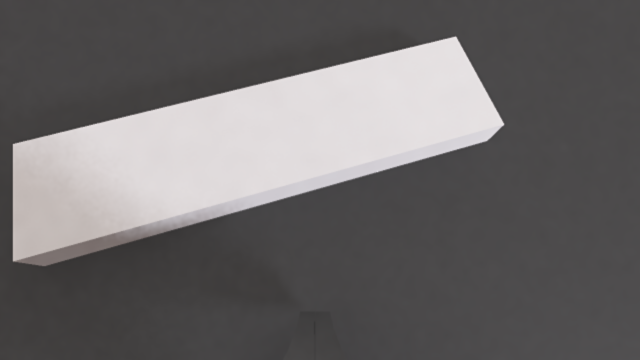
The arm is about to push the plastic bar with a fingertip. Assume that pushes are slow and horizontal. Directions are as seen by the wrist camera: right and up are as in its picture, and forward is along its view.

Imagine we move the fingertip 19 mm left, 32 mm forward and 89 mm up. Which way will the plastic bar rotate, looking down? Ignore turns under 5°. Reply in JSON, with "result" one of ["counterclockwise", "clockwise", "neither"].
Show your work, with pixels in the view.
The push goes from [315, 319] to [272, 77].
In the view, it goes mostly up.
The center of mass is at [266, 142].
The push's line passes right of the center of mass.
Pushing up, right of the center of mass, turns it counterclockwise.
Answer: {"result": "counterclockwise"}
